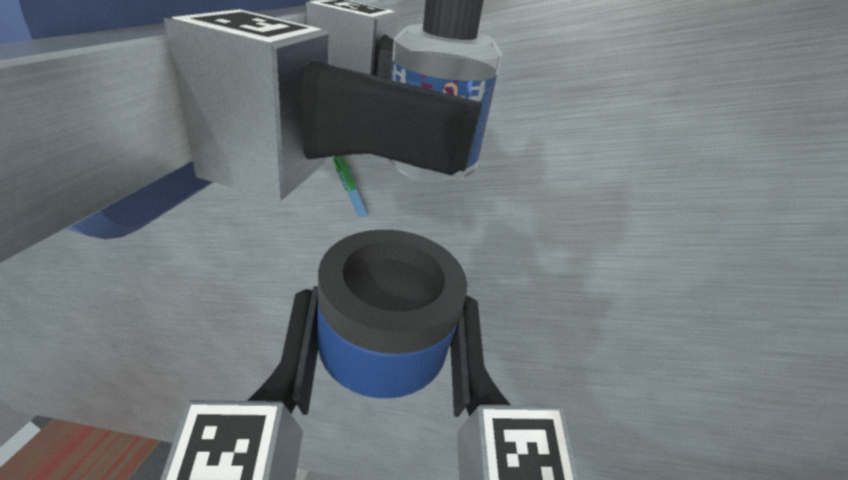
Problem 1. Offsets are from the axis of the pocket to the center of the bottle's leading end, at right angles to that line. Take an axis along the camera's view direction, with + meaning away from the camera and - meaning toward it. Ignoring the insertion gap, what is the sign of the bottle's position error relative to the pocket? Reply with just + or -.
+
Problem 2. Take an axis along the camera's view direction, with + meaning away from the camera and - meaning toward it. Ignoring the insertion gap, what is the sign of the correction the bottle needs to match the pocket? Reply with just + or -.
-
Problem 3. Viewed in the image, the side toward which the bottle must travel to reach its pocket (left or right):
Left
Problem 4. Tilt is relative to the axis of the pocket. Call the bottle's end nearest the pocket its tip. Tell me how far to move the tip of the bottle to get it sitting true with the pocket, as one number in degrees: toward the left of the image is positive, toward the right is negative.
3°
